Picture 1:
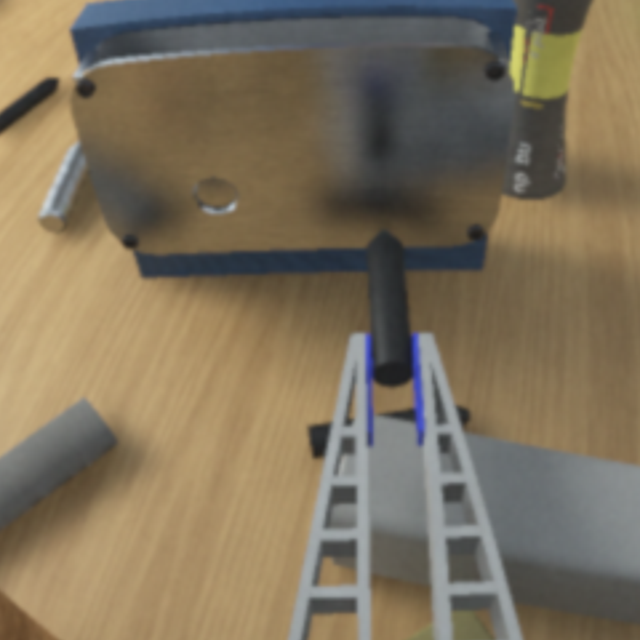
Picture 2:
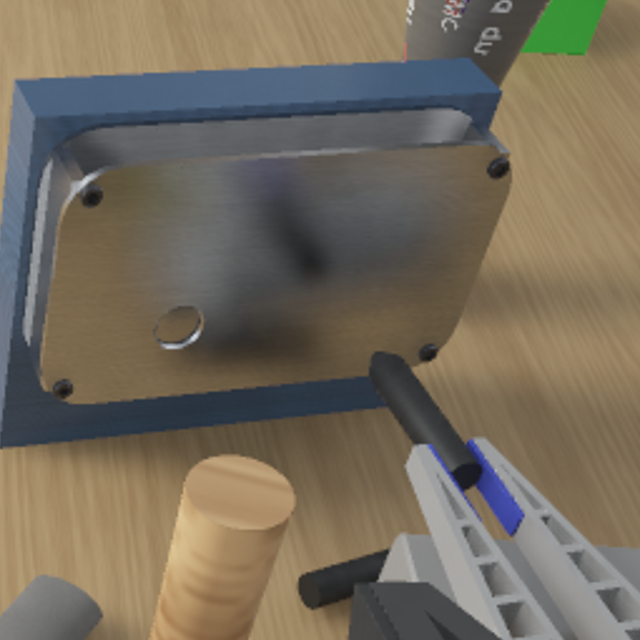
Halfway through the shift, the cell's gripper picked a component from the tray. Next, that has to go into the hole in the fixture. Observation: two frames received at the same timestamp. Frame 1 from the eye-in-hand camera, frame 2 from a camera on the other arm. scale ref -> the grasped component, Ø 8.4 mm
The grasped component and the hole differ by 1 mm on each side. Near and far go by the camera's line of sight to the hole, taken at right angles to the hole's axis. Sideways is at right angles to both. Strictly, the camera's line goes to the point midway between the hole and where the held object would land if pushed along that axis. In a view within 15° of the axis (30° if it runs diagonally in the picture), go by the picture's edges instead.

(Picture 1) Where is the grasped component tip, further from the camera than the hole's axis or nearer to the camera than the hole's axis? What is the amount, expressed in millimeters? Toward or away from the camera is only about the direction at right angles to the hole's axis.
Nearer, 4.5 mm

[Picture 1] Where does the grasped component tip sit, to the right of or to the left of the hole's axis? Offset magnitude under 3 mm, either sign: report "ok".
Right

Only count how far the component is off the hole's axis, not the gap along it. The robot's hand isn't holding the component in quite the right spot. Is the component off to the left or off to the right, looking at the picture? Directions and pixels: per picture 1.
It's off to the right.

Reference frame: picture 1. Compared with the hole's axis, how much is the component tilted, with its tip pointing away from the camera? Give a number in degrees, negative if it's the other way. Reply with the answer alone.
0.0
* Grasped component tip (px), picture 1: [384, 234]
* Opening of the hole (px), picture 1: [215, 196]
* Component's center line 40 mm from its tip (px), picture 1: [392, 371]
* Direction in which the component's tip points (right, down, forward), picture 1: [-0.01, -0.79, 0.61]
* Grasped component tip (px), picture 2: [376, 356]
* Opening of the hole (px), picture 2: [179, 327]
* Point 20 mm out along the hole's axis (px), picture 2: [210, 383]
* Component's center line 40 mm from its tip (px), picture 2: [461, 475]
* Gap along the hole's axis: 15.4 mm
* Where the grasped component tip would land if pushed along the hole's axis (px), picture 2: [348, 315]
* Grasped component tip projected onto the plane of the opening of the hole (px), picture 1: [381, 193]
